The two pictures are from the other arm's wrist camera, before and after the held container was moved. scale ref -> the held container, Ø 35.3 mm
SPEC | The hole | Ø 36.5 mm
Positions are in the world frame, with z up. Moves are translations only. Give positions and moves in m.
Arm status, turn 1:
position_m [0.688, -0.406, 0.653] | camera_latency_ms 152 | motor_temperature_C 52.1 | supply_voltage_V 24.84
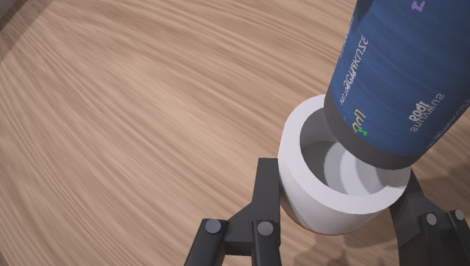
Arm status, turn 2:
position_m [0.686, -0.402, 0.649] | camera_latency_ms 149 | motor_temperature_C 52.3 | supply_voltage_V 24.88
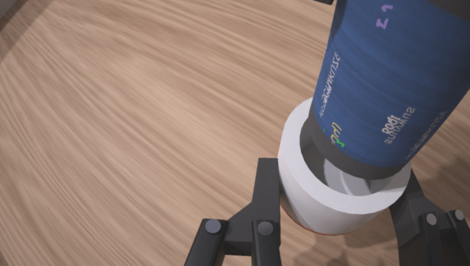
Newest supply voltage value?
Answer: 24.88 V

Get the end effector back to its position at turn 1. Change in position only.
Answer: [0.002, -0.004, 0.004]
